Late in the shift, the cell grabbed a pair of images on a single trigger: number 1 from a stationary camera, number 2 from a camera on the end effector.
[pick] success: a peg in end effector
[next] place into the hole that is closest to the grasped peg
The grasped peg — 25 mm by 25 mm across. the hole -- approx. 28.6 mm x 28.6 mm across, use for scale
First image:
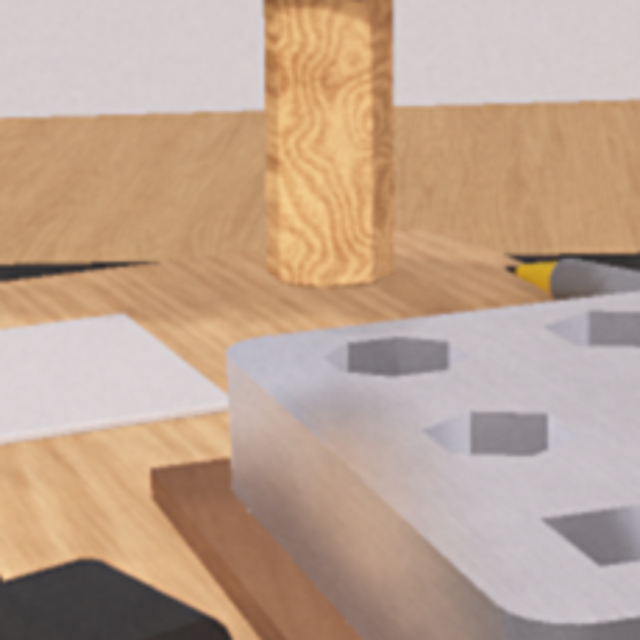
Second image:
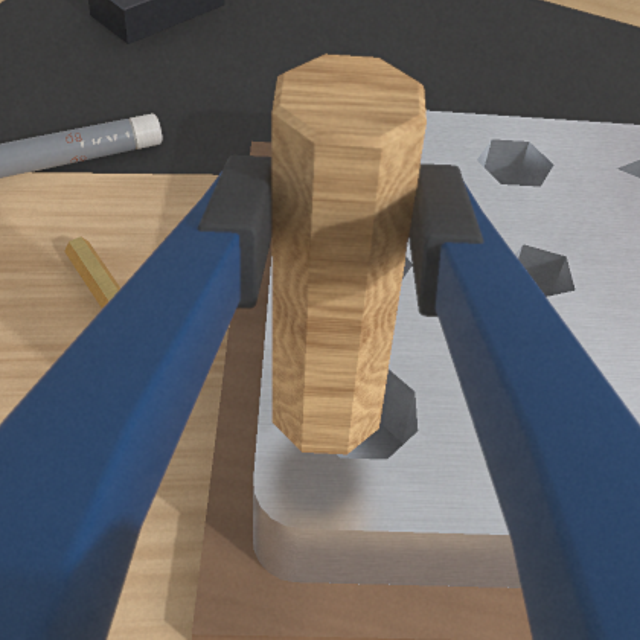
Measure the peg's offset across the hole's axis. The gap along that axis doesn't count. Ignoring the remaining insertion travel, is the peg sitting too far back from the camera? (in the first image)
Yes.

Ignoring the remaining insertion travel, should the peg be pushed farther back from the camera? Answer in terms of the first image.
No.

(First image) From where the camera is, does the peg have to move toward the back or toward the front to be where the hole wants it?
front

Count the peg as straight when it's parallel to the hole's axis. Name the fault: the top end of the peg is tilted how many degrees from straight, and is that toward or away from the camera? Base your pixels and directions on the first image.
2.0 degrees away from the camera

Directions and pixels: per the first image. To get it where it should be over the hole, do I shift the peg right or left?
right

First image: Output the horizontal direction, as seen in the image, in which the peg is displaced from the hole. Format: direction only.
left

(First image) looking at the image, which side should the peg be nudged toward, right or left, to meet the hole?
right
